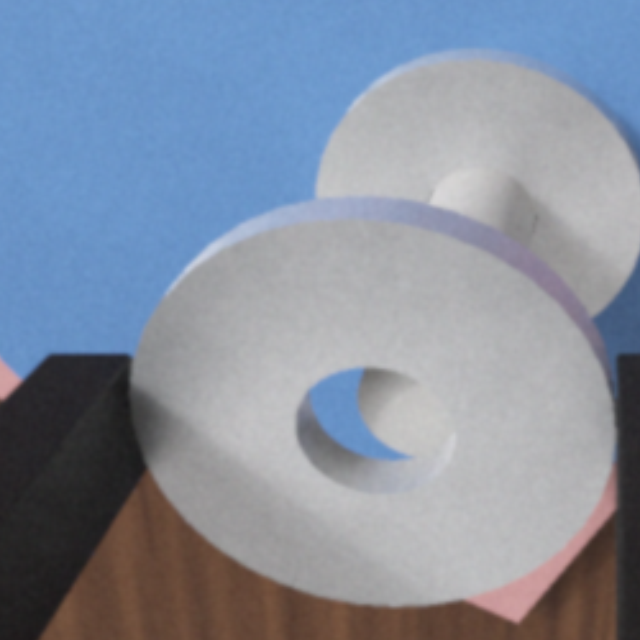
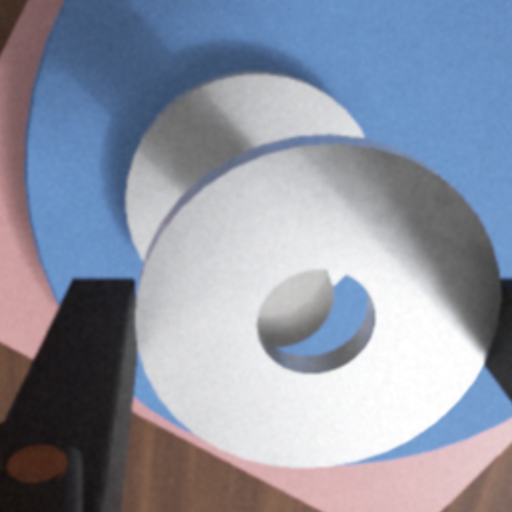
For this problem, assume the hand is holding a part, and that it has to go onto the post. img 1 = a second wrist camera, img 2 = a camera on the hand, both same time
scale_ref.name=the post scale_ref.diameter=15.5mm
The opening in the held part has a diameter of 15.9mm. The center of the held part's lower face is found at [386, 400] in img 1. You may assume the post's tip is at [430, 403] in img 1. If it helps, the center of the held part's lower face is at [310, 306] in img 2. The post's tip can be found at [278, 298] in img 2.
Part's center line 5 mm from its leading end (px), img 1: [375, 432]
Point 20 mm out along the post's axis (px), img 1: [390, 552]
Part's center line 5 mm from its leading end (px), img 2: [316, 323]
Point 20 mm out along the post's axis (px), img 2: [299, 373]
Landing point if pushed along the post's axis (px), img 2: [309, 304]
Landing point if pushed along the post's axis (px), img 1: [388, 396]
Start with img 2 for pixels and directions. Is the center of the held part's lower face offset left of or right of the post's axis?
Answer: Right
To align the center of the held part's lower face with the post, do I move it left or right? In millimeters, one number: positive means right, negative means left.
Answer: -3.9
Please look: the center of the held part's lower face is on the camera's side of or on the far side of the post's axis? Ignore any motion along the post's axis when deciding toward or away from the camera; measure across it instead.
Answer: Far side
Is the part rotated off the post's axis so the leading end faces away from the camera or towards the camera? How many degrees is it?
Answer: Towards, 1°
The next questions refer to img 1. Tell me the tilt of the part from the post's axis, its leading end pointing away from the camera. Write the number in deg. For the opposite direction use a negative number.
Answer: 1
